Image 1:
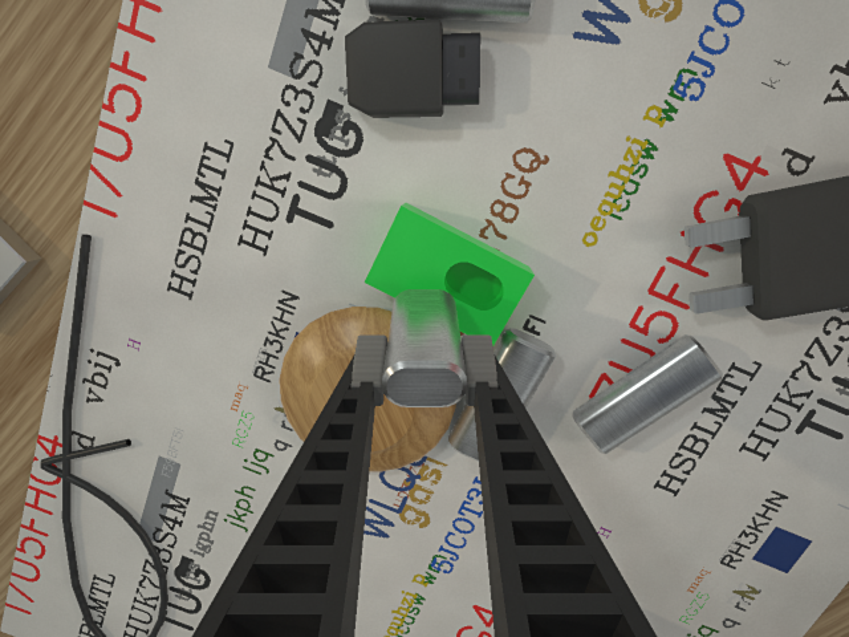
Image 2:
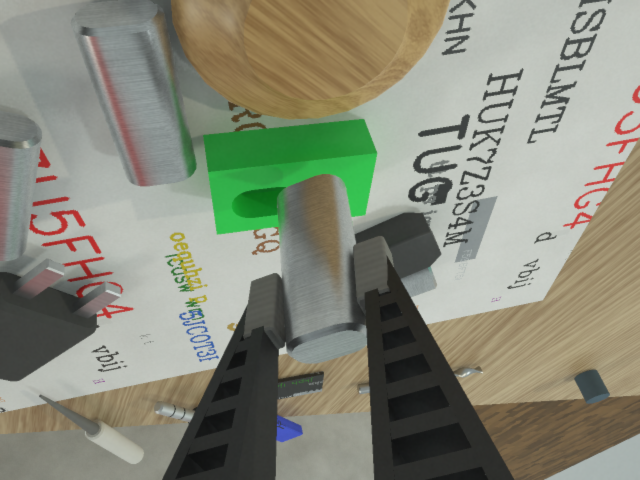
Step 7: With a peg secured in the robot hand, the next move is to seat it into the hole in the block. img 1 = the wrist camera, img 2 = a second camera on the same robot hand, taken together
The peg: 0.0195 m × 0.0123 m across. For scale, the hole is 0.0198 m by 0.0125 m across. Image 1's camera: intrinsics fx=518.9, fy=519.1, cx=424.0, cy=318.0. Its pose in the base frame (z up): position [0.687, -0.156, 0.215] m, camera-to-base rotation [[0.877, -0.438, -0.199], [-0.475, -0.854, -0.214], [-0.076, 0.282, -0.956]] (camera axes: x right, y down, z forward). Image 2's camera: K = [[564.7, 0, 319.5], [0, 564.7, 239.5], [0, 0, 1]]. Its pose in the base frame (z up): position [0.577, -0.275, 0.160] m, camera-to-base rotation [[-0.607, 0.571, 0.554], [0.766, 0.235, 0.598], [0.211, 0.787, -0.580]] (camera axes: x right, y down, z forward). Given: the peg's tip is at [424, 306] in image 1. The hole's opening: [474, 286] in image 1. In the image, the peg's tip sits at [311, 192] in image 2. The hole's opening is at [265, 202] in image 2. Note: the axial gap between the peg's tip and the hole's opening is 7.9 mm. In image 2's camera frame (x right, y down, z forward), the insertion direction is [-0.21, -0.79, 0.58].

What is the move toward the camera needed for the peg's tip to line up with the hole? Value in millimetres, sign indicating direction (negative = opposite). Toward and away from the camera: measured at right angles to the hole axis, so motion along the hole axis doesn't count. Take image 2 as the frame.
-9.1

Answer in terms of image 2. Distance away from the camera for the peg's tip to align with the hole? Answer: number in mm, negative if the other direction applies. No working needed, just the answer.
+9.1

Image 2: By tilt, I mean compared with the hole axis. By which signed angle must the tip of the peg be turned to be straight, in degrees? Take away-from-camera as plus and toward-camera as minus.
-5°

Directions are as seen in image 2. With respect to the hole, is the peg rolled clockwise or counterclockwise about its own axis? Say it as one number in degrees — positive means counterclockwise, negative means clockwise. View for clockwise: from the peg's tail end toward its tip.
+26

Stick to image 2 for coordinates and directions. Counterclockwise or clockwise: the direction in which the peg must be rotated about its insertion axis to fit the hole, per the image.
clockwise

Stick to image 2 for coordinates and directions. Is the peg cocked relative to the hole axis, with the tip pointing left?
no
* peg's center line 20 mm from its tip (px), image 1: [424, 333]
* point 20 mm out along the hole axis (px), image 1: [475, 302]
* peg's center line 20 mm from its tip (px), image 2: [317, 248]
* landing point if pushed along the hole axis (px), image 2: [305, 171]
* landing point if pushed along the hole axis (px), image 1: [426, 299]

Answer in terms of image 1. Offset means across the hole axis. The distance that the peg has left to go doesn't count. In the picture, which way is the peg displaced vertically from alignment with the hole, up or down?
Down

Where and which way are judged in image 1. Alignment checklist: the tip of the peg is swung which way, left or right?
left
